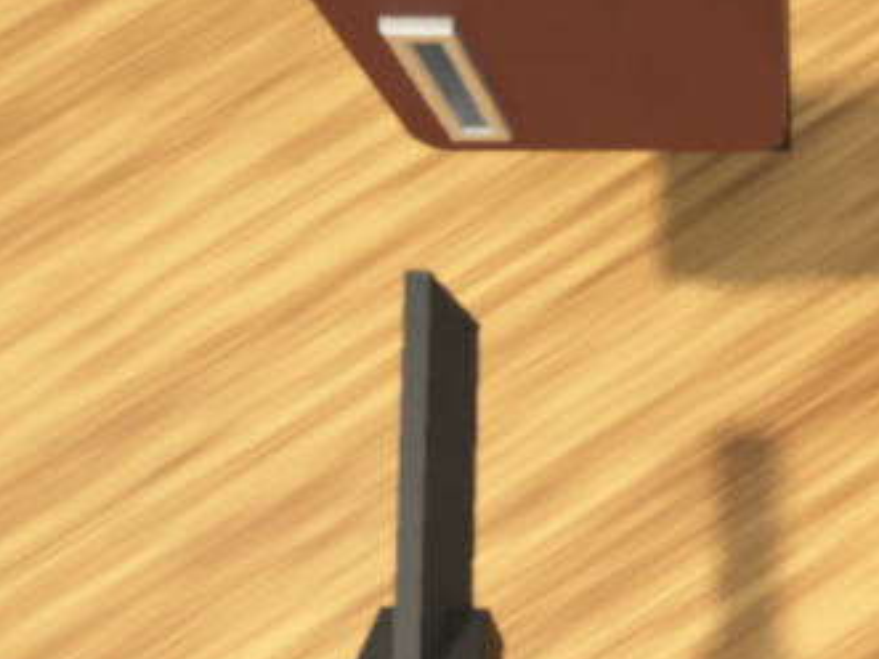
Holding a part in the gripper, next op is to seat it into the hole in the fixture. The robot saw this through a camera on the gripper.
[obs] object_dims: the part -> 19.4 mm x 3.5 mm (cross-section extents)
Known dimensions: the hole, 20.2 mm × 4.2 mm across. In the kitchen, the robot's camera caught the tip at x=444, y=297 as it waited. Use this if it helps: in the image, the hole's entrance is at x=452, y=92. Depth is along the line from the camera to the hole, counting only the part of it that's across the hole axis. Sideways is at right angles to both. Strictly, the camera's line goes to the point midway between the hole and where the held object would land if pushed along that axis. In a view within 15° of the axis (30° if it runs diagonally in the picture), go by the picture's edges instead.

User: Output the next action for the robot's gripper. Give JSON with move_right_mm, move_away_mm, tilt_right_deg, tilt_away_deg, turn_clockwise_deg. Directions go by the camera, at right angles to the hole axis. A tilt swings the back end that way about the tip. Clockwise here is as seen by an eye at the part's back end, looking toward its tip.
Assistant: {"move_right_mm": 0.1, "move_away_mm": -0.1, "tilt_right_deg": 0, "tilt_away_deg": 0, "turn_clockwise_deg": 0}
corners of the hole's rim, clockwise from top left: x=408, y=45, x=439, y=45, x=489, y=131, x=462, y=131
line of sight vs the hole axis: 59°
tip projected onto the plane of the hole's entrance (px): x=451, y=92
